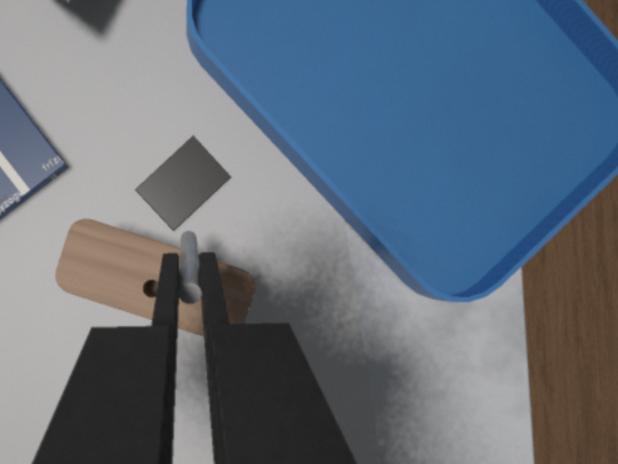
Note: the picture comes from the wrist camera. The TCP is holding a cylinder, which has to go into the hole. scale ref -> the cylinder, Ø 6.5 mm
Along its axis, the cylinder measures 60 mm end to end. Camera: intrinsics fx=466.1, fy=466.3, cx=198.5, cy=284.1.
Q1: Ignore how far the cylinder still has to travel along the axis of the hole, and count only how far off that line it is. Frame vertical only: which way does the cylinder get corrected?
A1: Toward the bottom
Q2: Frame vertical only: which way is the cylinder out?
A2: Toward the top
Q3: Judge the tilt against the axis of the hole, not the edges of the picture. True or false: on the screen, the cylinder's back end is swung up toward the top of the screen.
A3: False
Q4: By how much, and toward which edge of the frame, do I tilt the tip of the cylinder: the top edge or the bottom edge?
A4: 19° toward the bottom edge
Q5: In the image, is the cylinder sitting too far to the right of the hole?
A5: Yes
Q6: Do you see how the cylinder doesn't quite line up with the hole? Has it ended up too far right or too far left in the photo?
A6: It's ended up too far right.
